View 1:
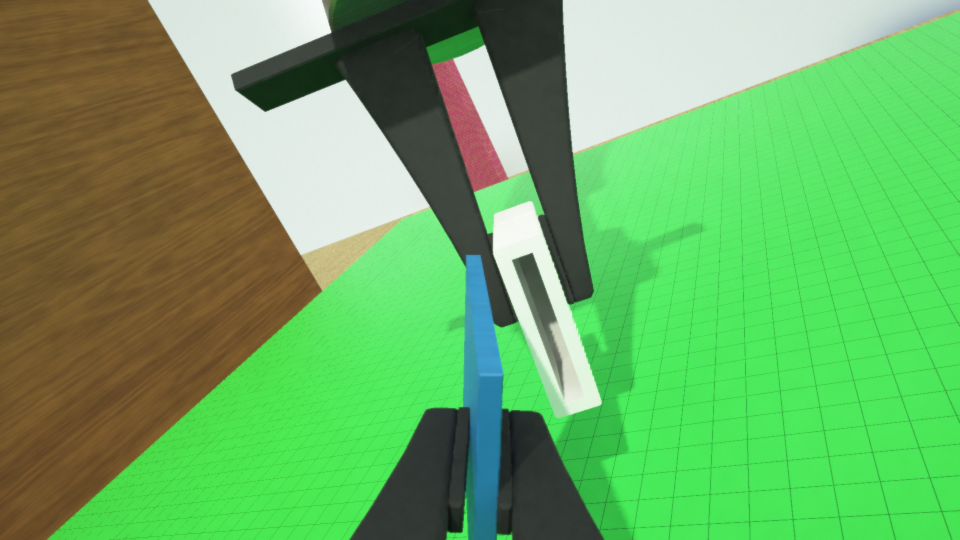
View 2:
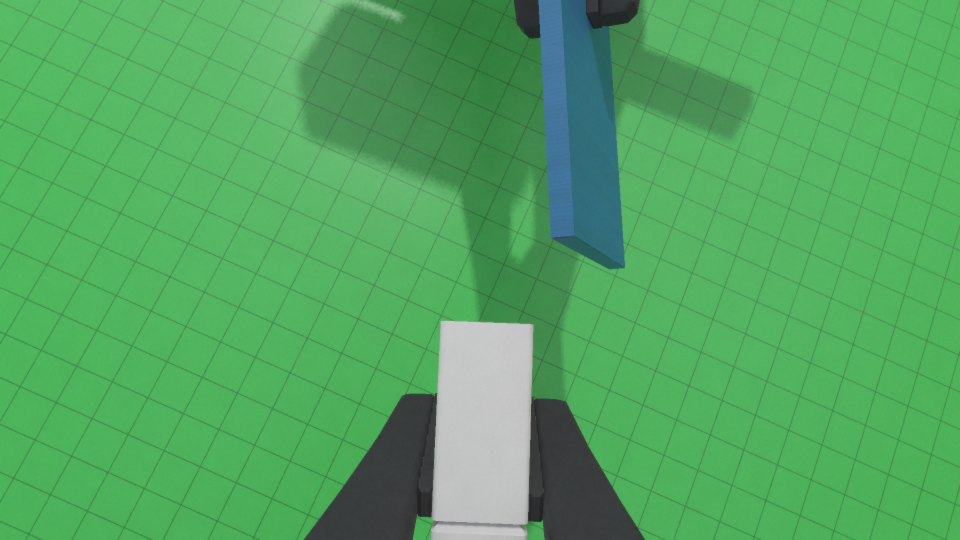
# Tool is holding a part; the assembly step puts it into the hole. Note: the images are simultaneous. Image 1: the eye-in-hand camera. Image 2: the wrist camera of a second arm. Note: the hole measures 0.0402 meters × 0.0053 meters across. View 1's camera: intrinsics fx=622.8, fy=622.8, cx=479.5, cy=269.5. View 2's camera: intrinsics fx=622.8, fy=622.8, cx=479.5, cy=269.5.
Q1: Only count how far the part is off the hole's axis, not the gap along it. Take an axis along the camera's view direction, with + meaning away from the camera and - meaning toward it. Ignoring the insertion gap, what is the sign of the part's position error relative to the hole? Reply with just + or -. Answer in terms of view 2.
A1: -
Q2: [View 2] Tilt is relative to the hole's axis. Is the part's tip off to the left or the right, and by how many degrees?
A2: The right, 4°
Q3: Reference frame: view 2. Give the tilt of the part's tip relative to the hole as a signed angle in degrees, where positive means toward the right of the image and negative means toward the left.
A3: +4°
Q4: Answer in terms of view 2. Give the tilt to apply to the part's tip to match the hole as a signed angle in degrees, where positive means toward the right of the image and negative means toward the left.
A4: -4°
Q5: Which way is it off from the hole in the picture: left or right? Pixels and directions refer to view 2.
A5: Right
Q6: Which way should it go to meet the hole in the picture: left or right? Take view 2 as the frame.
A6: Left
